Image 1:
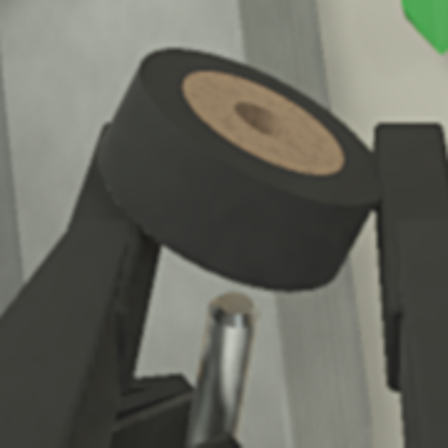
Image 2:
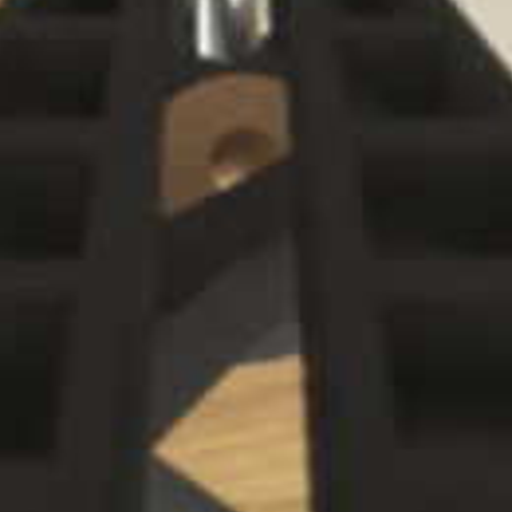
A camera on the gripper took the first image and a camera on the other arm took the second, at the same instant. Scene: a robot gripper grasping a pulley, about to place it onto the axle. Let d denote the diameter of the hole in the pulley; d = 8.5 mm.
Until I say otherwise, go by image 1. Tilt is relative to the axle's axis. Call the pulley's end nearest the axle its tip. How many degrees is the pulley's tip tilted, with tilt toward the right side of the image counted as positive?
-17°

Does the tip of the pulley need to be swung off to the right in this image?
Yes.

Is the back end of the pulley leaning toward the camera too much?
No

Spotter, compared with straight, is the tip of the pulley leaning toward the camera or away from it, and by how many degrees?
Toward the camera, 6°

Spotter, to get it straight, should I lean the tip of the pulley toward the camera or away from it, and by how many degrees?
Away from the camera, 6°

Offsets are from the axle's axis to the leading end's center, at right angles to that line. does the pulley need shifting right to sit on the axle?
yes
